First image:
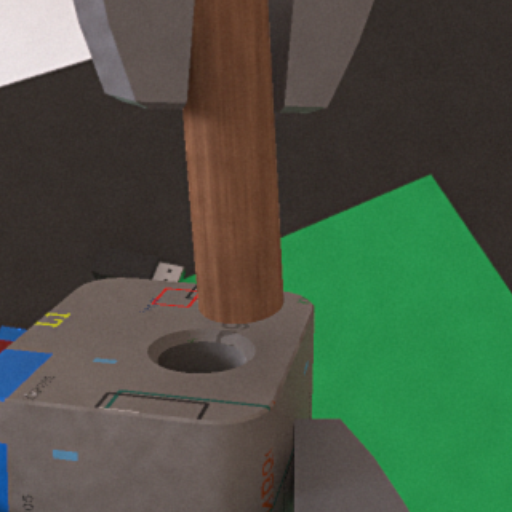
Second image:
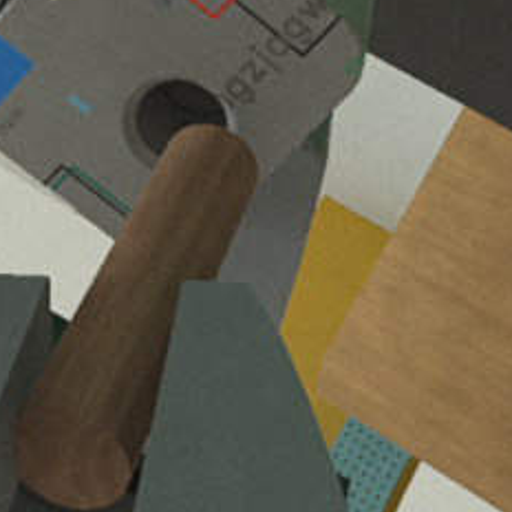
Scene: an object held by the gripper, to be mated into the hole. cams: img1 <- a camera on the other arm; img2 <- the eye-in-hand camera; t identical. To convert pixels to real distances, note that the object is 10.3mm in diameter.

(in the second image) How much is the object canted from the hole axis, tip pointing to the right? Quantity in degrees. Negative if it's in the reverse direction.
+5.0
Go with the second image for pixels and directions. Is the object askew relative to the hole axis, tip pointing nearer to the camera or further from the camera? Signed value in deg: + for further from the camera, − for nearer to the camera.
-5.7
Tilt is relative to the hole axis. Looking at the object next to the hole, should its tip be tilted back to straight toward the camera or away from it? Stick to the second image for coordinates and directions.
Its tip should be tilted back away from the camera.
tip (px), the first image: x=241, y=303
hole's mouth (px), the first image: x=201, y=349
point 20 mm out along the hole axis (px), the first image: x=203, y=188
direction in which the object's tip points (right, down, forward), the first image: [0.05, 0.96, 0.26]
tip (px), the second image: x=211, y=165
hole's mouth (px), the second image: x=179, y=127
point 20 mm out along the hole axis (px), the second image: x=136, y=235
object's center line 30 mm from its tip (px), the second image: x=109, y=374
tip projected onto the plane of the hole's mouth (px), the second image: x=220, y=138
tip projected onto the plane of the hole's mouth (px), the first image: x=240, y=345
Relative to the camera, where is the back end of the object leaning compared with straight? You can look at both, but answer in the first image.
Toward the camera
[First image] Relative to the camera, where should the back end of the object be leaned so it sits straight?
Away from the camera
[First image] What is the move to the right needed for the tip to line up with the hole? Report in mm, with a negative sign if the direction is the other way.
-4.7
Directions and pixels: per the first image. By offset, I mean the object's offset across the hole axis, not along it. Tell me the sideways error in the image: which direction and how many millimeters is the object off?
Right, 4.7 mm
